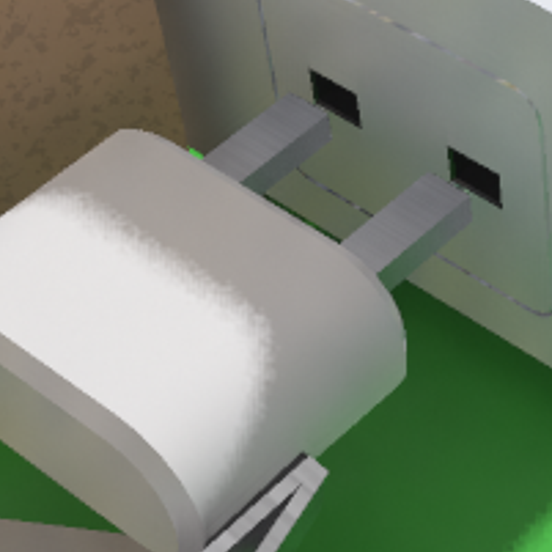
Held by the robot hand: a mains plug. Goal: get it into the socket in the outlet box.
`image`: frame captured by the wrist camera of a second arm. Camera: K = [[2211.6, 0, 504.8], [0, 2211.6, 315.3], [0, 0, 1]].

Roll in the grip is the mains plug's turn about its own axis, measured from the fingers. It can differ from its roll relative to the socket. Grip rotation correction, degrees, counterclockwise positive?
-16.6°
